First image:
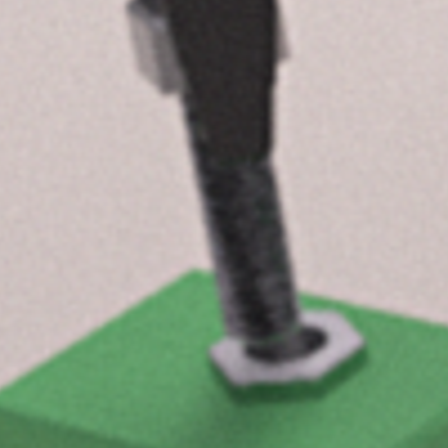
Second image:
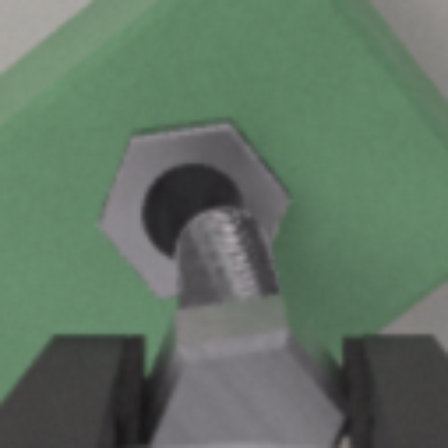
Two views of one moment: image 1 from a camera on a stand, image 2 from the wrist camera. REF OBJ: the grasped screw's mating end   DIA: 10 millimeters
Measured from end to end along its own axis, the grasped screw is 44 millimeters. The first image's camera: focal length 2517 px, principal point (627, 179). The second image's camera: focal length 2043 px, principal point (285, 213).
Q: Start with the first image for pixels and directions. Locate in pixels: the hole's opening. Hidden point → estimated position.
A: (286, 343)
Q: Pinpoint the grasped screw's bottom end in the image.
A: (264, 325)
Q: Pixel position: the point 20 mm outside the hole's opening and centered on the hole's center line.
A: (262, 196)
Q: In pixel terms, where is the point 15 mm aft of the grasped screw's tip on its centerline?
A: (243, 216)
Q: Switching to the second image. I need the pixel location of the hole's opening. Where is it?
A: (193, 214)
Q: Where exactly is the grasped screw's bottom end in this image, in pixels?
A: (223, 252)
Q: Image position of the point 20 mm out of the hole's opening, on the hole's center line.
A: (192, 274)
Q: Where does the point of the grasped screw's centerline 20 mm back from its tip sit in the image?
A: (232, 324)
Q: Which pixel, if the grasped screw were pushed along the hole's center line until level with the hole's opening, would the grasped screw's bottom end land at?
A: (223, 239)
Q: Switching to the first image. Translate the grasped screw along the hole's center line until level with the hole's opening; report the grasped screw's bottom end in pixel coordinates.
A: (269, 358)
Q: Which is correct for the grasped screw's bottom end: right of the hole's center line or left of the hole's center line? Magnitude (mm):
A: 2.2 mm left
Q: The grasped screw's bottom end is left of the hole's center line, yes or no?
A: yes
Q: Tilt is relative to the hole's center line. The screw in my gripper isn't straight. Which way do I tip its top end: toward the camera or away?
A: Away from the camera.
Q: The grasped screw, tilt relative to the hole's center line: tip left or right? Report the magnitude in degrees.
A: 1.5° right
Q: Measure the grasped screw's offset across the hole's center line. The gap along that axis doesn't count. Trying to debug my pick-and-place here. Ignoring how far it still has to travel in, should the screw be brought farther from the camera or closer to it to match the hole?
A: Farther
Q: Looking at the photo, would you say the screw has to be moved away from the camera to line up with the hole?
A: Yes
